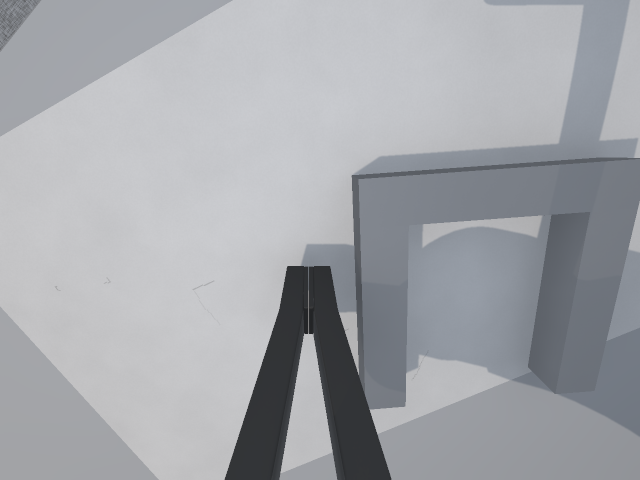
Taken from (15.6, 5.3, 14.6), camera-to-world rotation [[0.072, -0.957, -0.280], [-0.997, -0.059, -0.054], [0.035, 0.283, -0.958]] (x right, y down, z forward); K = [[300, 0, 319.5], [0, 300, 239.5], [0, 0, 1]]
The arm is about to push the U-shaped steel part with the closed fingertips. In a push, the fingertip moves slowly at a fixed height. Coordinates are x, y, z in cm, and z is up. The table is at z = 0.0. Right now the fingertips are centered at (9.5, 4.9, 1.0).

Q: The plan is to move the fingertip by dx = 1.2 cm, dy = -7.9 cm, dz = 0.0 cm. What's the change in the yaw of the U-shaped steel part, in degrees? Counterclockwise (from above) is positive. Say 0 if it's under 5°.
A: 0

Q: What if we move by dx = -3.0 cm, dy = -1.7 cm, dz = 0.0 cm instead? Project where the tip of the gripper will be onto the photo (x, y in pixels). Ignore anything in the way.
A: (337, 335)

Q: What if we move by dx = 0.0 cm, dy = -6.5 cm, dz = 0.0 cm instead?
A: (438, 287)
